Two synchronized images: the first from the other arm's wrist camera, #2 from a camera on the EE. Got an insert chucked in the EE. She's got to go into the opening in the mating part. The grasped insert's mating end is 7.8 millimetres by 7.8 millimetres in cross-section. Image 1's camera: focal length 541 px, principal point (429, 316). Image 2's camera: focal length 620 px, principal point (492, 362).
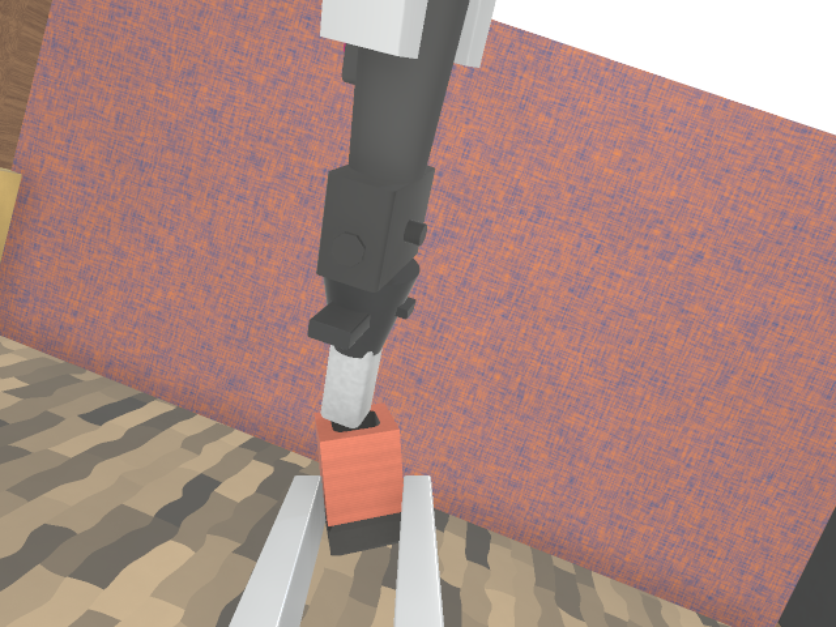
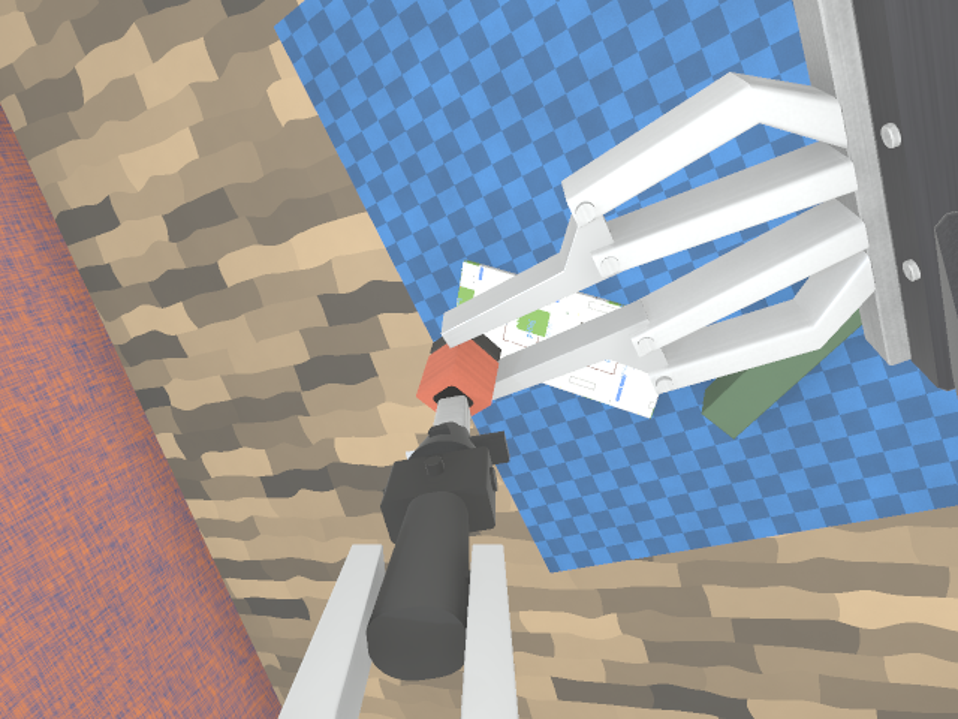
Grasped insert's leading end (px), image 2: (454, 409)
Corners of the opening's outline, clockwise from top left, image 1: (329, 415), (373, 409), (382, 425), (333, 433)
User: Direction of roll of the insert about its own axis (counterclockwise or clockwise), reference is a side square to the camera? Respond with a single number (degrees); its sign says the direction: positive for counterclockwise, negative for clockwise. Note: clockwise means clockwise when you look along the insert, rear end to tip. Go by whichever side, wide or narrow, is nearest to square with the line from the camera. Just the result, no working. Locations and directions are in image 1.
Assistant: -18
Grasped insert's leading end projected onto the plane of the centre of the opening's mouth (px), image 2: (456, 404)
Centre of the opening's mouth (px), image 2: (453, 400)
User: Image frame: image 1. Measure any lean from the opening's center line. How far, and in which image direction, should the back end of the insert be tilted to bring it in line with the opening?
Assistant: 12° to the left
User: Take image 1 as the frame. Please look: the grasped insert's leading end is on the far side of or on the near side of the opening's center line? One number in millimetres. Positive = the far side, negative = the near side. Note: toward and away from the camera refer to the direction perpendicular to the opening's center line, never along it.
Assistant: 0.3
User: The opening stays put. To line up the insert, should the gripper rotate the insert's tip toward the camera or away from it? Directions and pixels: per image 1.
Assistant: Rotate the tip 18° toward the camera.
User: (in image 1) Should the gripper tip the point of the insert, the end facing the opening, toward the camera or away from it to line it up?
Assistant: Toward the camera
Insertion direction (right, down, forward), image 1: [0.05, 0.98, 0.21]
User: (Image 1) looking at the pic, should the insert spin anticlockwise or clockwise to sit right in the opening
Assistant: anticlockwise
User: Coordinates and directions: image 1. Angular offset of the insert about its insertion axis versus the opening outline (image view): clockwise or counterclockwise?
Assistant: clockwise
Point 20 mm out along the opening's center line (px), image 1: (346, 319)
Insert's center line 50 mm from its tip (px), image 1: (390, 149)
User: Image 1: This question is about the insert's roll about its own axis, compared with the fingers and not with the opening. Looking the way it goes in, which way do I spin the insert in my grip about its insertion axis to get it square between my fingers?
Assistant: Clockwise
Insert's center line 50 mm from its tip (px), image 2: (436, 525)
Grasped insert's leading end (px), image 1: (345, 412)
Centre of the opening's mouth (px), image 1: (354, 420)
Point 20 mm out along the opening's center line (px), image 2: (438, 459)
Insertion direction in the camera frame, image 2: [0.14, -0.67, 0.73]
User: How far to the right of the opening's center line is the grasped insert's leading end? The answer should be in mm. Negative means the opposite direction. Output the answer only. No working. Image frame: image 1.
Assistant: -1.6
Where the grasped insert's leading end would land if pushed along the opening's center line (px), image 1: (346, 421)
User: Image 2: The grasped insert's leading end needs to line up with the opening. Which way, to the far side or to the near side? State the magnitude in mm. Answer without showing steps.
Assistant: Near side, 1.2 mm
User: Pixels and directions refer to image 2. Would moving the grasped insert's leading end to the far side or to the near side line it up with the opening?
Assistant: Near side
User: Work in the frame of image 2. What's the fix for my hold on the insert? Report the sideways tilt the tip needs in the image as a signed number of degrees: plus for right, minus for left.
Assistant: 2°
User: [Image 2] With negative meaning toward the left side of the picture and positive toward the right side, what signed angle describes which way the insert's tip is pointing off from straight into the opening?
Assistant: -2°
